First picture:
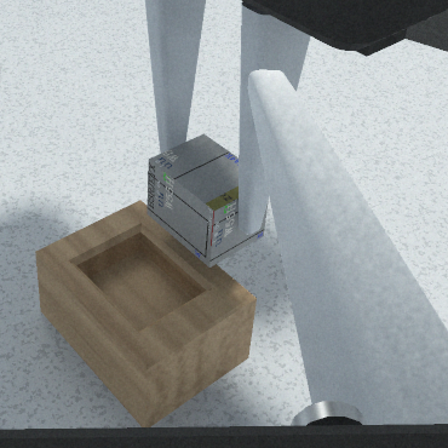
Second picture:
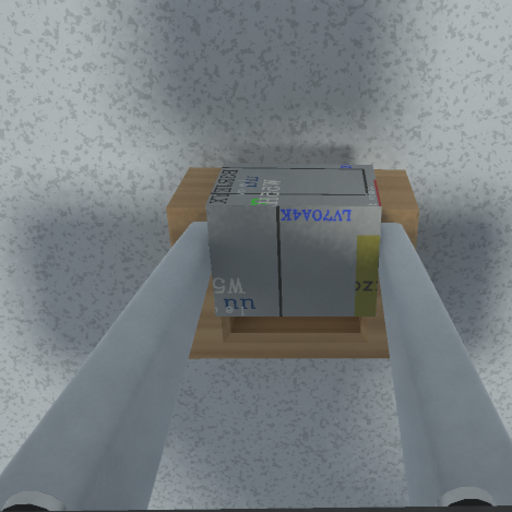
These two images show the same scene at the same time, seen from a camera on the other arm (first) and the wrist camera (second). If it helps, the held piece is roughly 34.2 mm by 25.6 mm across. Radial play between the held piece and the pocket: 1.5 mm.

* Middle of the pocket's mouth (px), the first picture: [140, 273]
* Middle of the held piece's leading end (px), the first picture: [204, 225]
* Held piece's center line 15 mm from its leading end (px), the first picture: [207, 192]
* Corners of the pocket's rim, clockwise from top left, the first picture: [76, 261], [140, 227], [206, 286], [140, 326]
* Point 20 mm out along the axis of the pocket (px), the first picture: [141, 230]
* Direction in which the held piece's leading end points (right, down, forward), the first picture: [-0.04, 0.83, 0.56]
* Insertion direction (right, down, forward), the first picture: [-0.04, 0.83, 0.56]
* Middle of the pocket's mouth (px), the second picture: [294, 293]
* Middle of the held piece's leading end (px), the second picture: [299, 214]
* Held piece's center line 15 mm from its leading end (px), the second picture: [297, 242]
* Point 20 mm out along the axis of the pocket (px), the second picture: [291, 335]
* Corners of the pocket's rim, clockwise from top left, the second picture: [222, 246], [364, 247], [360, 336], [229, 336]
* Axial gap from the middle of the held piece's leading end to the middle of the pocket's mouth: 0.89 cm
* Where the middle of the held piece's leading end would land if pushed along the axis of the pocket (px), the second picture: [300, 200]
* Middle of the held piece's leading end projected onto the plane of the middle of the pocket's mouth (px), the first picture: [203, 243]

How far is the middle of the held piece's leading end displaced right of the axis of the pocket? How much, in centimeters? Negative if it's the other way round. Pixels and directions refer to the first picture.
+2.17

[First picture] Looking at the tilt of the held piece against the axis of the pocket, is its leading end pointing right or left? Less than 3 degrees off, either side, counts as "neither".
neither

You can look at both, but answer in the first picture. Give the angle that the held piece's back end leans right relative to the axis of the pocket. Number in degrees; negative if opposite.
0

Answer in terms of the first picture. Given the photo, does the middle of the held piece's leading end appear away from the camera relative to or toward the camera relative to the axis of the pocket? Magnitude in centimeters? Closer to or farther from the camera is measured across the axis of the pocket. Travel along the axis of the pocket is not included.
1.67 cm away

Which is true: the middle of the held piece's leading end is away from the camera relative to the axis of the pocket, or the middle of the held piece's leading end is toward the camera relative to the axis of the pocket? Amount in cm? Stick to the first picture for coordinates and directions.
1.67 cm away
